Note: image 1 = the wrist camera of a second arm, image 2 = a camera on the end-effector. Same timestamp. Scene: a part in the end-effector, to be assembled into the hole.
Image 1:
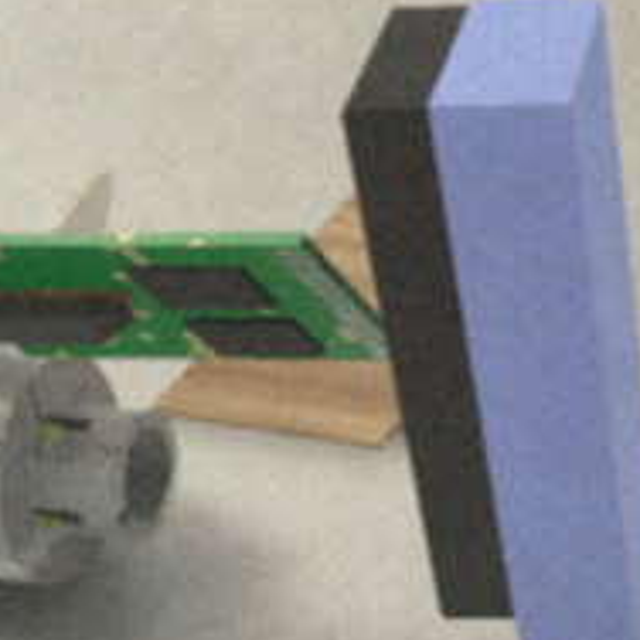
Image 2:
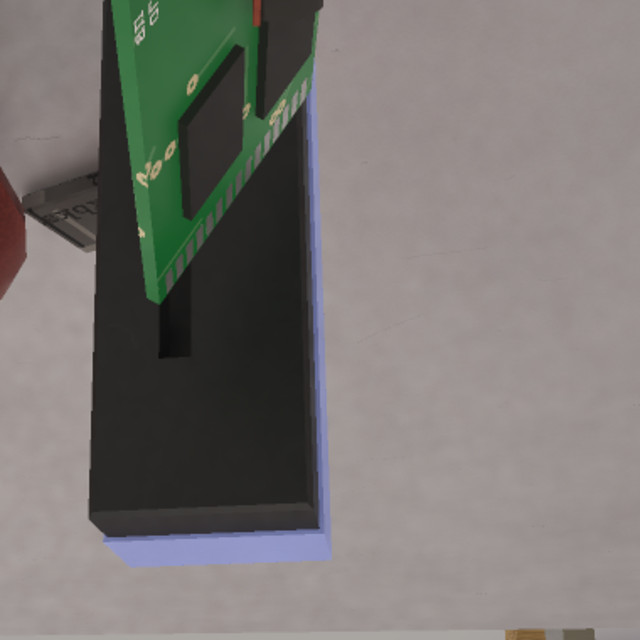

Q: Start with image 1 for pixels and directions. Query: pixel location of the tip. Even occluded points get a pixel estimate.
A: (361, 300)

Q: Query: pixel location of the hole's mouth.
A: (411, 343)

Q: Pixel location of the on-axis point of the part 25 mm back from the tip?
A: (171, 299)

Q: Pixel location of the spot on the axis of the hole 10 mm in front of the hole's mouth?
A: (326, 344)

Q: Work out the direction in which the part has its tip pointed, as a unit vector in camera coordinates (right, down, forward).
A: [0.97, 0.01, -0.23]

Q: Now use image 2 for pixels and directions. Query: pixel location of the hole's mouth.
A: (175, 220)

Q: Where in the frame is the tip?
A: (232, 191)

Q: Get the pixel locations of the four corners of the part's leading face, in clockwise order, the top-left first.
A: (298, 85), (310, 91), (159, 305), (146, 298)

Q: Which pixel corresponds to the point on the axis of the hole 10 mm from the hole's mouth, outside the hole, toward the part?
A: (158, 176)

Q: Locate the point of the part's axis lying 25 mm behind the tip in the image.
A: (234, 30)

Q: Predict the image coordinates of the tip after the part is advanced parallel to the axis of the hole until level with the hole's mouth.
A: (240, 223)

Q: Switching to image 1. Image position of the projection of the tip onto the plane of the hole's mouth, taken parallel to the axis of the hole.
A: (422, 299)

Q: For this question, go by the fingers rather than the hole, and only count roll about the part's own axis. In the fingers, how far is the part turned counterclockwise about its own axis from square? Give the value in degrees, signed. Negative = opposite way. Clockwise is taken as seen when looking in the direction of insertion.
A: -31

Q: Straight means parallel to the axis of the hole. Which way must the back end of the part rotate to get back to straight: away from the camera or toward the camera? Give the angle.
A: Toward the camera, 10°

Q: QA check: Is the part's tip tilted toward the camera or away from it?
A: The tip is tilted 10° toward the camera.

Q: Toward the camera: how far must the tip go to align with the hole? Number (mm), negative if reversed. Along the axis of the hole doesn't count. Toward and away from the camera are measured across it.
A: +5.8

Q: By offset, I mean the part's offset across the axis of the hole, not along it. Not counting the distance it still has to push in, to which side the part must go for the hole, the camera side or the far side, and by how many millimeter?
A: To the camera side, 5.8 mm.

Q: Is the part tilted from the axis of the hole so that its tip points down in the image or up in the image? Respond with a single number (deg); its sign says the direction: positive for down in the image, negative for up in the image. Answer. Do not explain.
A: +1

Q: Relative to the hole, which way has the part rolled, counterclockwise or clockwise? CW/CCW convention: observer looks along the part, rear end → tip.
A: Clockwise

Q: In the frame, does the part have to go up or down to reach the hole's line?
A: It has to go down in the frame.

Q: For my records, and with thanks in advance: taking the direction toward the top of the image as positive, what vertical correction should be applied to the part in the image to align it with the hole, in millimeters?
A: -5.1 mm

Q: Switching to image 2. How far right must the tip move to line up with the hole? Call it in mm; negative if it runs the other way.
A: -7.0

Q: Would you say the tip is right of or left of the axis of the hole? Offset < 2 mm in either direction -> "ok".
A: Right
